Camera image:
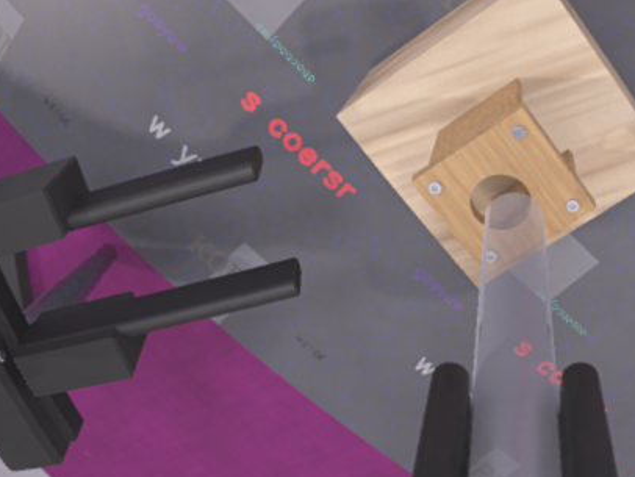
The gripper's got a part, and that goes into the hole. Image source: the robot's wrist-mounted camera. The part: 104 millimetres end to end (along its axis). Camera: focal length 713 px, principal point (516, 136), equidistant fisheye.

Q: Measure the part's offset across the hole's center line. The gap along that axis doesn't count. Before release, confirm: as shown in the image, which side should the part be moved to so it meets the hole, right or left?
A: Left
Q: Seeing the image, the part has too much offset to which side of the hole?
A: The right
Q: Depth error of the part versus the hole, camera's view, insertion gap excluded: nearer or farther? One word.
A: nearer
